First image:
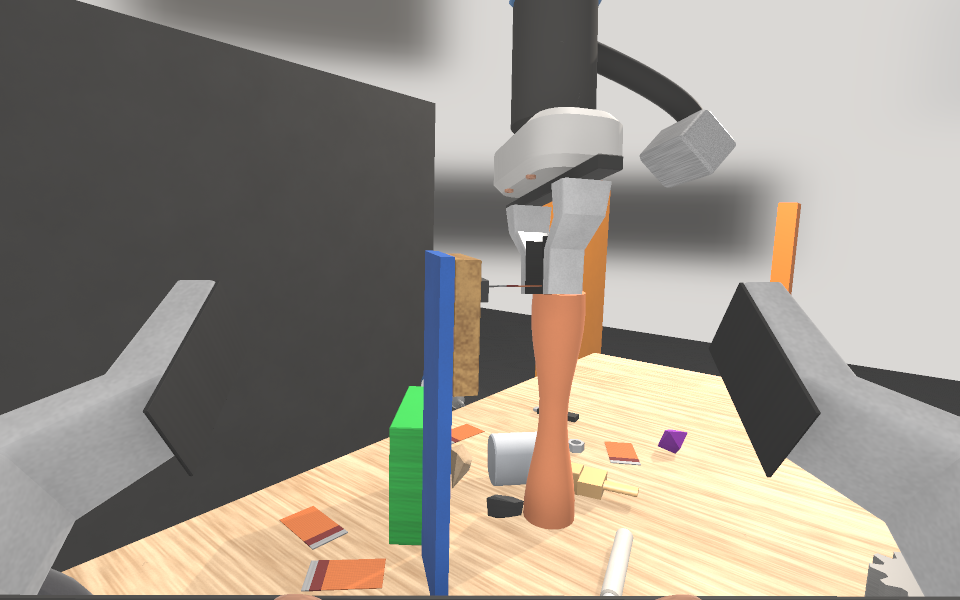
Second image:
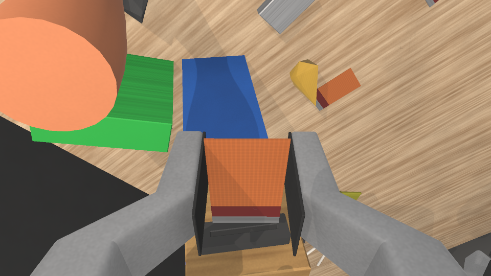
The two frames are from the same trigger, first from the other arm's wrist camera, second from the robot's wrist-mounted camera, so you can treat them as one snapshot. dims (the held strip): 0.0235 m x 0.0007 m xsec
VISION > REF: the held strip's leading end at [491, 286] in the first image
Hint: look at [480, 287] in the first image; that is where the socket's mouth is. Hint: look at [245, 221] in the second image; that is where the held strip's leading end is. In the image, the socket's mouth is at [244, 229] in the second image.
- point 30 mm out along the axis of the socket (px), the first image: [536, 286]
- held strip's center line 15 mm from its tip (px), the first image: [520, 286]
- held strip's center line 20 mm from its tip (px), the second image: [246, 187]
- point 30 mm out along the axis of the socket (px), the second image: [245, 178]
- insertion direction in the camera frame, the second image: [-0.01, 0.72, 0.69]
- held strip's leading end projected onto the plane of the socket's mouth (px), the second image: [245, 230]
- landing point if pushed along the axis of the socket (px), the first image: [480, 286]

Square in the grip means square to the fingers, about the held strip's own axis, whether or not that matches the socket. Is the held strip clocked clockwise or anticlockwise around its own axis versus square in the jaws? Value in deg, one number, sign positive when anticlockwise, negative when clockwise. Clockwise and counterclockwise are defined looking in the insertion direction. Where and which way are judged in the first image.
0.0

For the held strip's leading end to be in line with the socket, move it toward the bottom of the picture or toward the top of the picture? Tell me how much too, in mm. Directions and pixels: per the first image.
0 mm

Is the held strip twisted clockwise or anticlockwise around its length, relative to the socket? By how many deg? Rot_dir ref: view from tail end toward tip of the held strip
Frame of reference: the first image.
clockwise, 8.0 degrees
